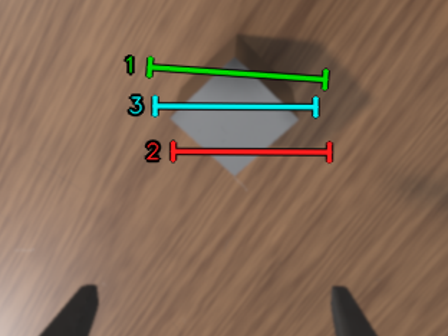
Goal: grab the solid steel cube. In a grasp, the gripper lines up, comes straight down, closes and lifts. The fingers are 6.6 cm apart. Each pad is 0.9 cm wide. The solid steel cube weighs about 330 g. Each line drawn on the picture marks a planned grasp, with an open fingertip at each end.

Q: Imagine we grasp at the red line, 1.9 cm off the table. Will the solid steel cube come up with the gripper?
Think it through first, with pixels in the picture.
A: Open fingertips: [173, 151] and [329, 152]
Way in: clear.
The fingers overlap it by 1.6 cm from their tips.
They meet a corner or a slope.
That's too steep for friction to hold.
Answer: No.
